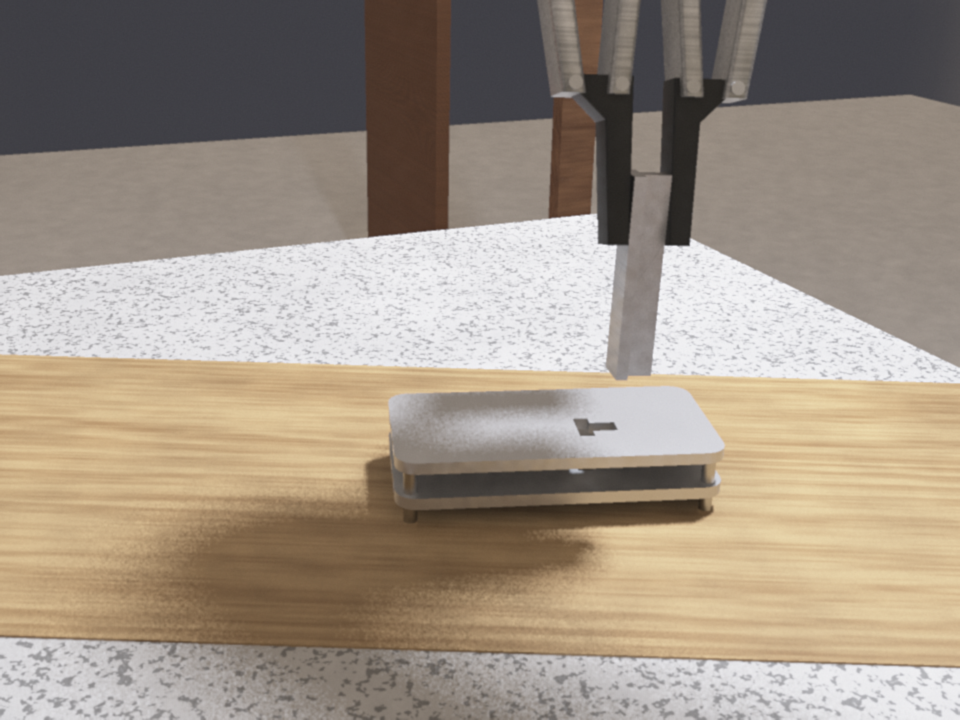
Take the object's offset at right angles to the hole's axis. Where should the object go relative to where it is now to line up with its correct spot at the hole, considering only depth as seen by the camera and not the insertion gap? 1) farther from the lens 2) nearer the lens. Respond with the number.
1
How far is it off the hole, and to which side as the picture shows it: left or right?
10.5 mm to the right
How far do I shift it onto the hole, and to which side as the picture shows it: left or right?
10.5 mm to the left
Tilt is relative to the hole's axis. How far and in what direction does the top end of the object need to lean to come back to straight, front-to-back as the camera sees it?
4° toward the camera
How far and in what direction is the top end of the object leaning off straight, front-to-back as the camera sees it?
4° away from the camera
